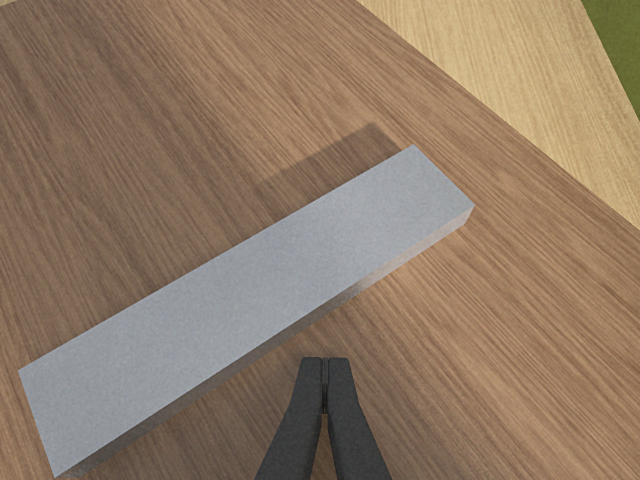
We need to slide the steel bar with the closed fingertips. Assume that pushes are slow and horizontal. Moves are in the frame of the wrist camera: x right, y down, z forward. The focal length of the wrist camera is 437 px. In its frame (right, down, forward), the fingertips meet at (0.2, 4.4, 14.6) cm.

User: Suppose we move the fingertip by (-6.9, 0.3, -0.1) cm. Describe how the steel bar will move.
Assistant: It slides, and turns clockwise by about 15° (seen from above).
